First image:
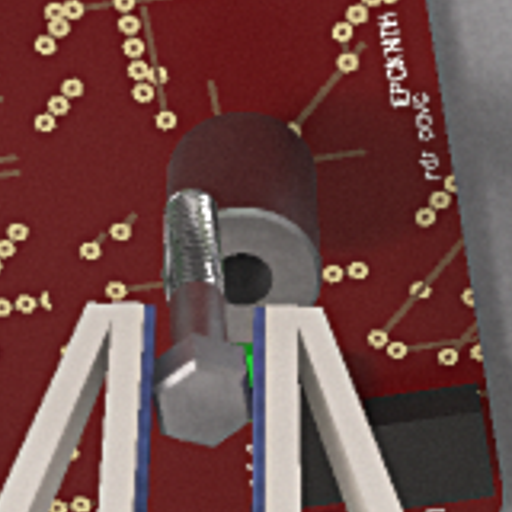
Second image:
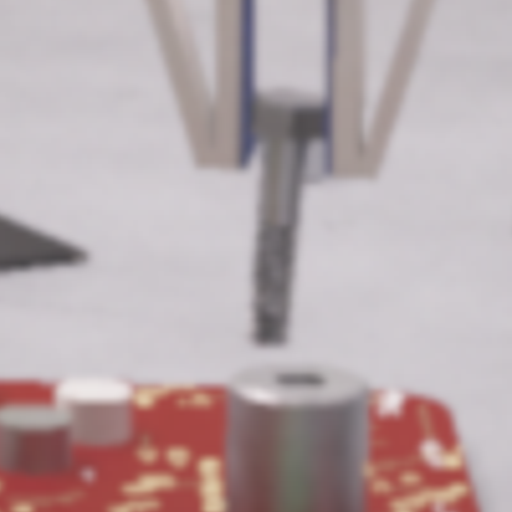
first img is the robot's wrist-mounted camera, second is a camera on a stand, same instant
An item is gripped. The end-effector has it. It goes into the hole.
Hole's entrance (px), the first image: (242, 279)
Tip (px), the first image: (191, 210)
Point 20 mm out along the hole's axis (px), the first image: (242, 456)
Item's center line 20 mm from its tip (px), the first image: (202, 390)
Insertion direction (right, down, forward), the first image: [-0.01, -0.33, 0.94]
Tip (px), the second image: (266, 341)
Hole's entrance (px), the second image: (299, 380)
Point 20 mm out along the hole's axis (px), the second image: (309, 147)
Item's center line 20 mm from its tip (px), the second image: (288, 115)
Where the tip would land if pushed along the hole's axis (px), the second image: (266, 356)
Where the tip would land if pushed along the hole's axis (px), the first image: (191, 200)

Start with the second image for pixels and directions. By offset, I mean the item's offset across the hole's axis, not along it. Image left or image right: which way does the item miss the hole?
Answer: Image left

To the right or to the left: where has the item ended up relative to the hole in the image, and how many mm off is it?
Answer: To the left, 2.9 mm

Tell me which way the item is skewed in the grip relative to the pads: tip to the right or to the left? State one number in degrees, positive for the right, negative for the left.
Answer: -3

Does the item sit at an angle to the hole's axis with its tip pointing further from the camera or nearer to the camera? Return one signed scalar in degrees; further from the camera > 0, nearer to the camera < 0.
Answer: 2

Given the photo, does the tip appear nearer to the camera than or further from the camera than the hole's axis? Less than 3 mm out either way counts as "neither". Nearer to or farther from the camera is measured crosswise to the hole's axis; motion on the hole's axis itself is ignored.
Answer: Further

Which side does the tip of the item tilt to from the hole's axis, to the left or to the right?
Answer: Left

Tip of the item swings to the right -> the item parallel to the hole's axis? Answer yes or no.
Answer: Yes

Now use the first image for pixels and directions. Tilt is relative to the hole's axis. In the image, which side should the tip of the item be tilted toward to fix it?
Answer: Right

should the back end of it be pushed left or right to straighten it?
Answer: left
